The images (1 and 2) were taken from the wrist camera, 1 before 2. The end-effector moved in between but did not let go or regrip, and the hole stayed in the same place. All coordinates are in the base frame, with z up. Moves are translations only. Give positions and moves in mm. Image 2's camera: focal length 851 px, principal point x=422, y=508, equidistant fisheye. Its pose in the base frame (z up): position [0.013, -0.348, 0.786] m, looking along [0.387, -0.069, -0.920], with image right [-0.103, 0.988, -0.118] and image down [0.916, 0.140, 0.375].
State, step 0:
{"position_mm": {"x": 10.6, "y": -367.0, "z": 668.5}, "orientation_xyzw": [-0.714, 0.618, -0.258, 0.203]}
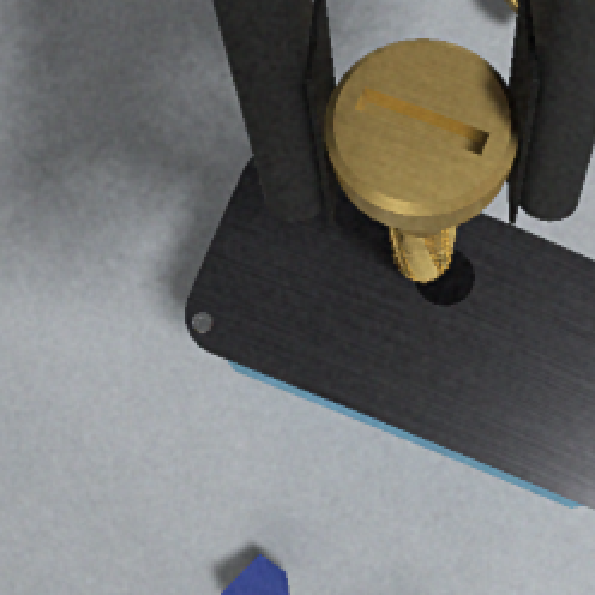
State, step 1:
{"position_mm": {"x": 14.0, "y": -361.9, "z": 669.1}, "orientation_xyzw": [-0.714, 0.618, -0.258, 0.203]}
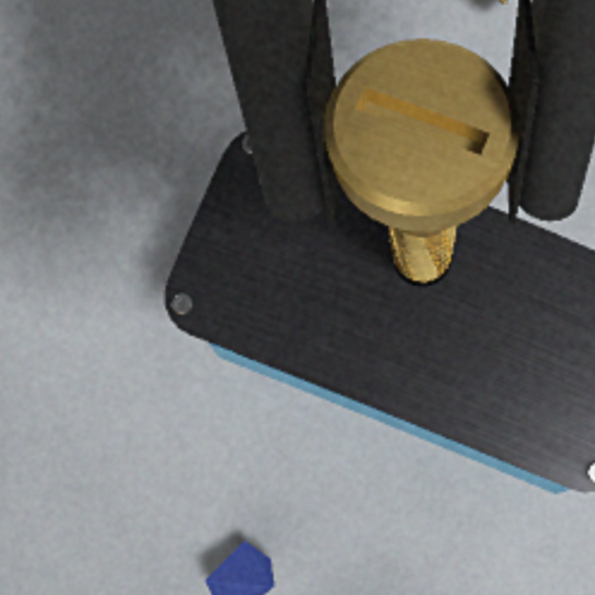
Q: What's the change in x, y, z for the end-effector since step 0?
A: {"x": 3.4, "y": 5.1, "z": 0.6}

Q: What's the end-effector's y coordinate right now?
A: -361.9 mm
